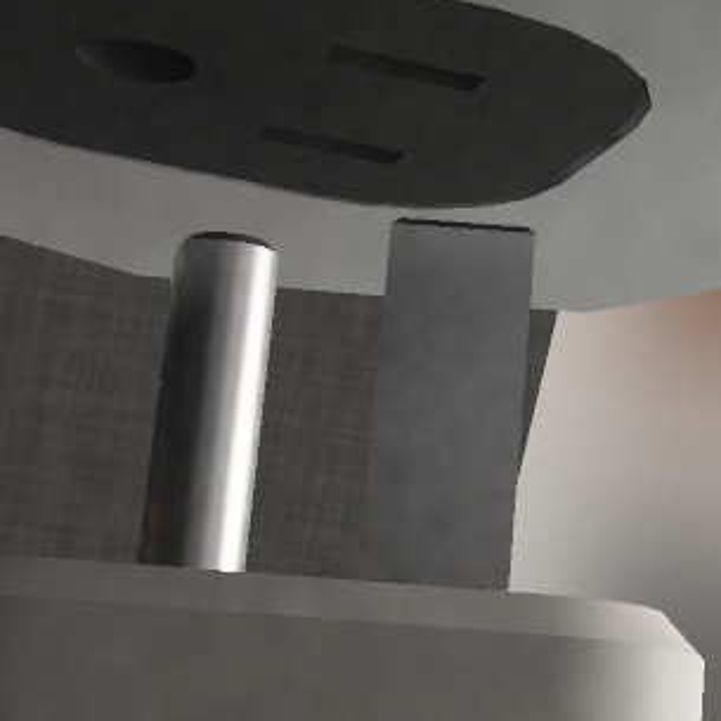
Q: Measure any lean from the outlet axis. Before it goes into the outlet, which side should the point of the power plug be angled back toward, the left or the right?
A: It should be angled back toward the right.

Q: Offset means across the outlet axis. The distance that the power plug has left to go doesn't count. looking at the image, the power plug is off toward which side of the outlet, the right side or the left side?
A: the right side

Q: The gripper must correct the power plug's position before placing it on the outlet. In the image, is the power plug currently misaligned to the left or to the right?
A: To the right

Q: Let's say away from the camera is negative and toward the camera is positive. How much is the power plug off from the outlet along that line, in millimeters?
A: -1 mm

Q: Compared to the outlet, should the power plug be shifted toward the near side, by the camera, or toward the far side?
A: Toward the near side, 1 mm.

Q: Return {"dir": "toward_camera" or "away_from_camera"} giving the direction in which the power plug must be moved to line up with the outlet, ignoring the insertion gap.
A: {"dir": "toward_camera"}
